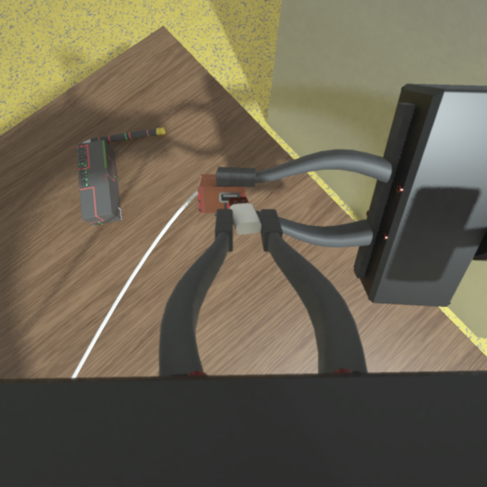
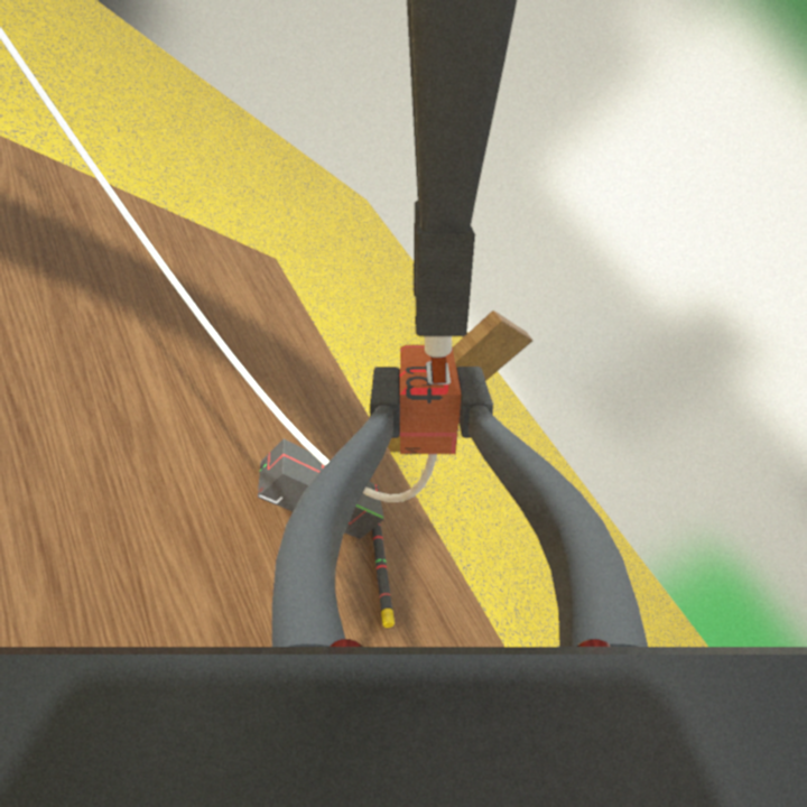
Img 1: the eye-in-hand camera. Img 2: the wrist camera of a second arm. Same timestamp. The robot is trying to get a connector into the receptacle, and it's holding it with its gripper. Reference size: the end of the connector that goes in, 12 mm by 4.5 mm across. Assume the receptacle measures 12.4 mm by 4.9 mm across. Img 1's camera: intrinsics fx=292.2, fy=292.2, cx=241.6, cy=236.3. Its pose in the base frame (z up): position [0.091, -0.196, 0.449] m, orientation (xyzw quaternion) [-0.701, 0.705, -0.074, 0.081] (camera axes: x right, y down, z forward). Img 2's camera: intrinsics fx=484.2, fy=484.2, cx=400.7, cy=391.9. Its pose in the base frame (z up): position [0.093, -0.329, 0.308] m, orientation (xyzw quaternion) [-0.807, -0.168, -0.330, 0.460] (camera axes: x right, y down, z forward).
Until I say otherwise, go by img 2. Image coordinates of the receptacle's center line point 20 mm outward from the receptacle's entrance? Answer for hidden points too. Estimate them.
(440, 318)
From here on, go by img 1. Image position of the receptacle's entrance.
(230, 197)
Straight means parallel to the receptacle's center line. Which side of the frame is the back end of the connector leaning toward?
Right
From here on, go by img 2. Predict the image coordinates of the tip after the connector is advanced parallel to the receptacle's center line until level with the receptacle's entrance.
(438, 380)
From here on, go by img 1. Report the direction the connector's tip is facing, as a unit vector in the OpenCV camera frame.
[-0.20, -0.58, 0.79]
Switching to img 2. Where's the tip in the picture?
(438, 371)
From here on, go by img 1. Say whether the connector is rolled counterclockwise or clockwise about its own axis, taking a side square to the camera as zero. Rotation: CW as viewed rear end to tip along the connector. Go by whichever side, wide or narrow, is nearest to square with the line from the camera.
clockwise
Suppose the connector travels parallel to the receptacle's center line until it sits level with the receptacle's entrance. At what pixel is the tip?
(237, 197)
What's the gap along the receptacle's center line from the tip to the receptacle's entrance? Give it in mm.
3 mm
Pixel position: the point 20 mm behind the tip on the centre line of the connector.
(243, 215)
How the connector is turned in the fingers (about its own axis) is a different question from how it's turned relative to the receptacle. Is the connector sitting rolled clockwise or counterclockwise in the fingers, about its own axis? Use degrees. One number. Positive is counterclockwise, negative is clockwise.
0
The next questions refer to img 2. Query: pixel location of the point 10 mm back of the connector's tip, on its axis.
(437, 347)
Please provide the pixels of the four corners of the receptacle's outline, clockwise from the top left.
(429, 363), (444, 363), (446, 382), (431, 382)
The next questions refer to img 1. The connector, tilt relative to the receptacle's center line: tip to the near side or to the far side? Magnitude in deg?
5° to the near side
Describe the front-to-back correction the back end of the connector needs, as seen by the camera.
Leaning toward the camera
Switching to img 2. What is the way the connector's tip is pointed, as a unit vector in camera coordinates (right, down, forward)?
[0.08, 0.72, 0.69]
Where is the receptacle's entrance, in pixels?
(438, 372)
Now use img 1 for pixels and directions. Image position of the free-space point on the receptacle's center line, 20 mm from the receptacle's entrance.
(230, 210)
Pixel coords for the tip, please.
(237, 200)
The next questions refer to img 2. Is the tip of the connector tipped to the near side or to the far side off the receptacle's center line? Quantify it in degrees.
10° to the far side
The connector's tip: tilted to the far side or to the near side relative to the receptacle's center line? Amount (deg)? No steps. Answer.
10° to the far side
